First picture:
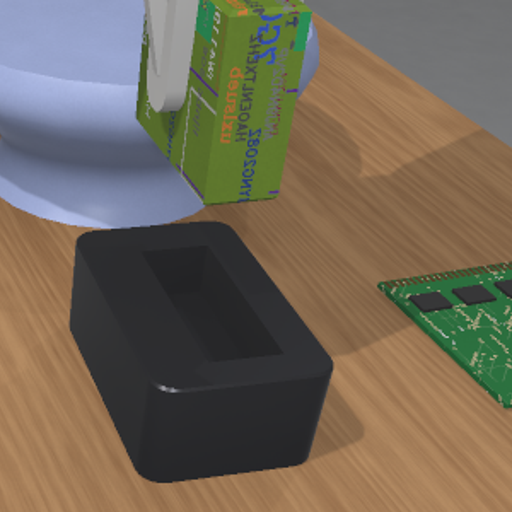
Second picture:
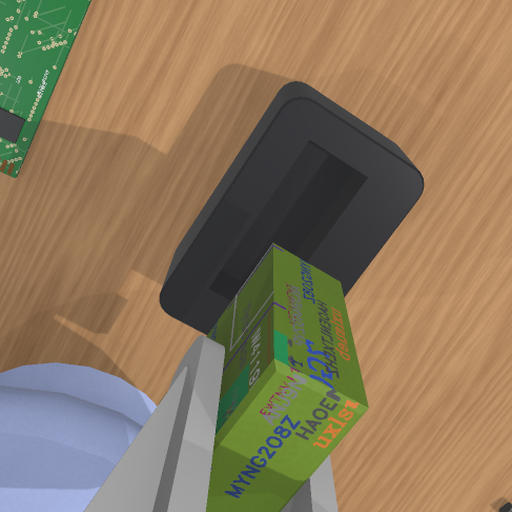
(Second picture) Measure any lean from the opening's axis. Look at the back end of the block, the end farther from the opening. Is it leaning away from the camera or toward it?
Away
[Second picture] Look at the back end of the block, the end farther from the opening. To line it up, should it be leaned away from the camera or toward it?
Toward it
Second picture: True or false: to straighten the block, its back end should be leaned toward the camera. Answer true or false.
true
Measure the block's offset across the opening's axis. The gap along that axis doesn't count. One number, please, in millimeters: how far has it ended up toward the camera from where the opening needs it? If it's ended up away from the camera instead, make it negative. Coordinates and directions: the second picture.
-13.9 mm
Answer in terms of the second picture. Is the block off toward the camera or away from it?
away
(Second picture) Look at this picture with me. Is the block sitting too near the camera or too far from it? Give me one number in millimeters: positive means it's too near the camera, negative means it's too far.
-13.9 mm
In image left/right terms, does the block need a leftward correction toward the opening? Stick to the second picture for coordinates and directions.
No
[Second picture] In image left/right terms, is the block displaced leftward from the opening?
Yes
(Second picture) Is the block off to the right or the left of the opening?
It's off to the left.
